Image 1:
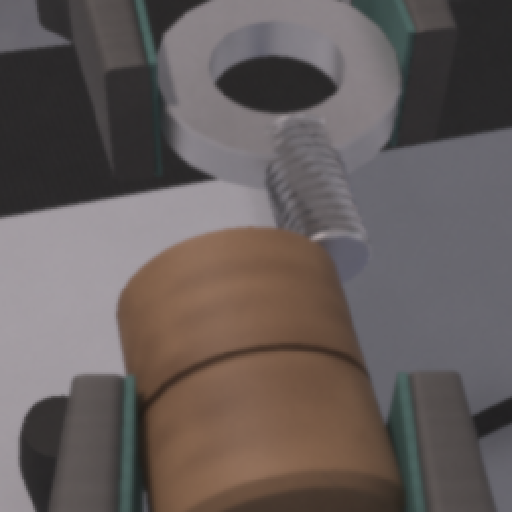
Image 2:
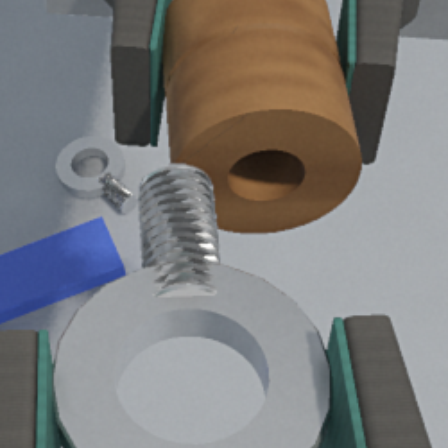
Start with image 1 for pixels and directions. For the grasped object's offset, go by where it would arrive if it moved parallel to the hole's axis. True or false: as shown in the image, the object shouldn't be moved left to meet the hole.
False
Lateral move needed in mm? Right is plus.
-10 mm
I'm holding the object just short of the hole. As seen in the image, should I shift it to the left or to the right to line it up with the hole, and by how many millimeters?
To the left, 10 mm
